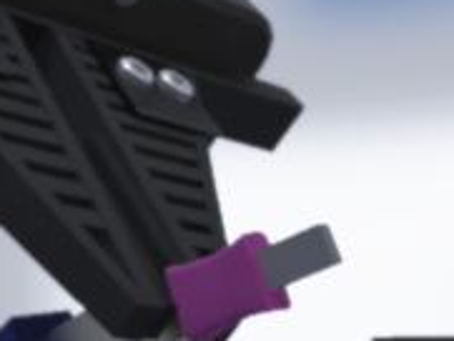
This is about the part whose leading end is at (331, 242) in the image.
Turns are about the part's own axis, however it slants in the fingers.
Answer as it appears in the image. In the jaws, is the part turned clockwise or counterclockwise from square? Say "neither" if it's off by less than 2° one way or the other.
counterclockwise
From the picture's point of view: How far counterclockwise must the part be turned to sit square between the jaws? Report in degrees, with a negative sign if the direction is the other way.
-11
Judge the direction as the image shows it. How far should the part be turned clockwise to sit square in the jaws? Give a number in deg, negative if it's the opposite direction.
11
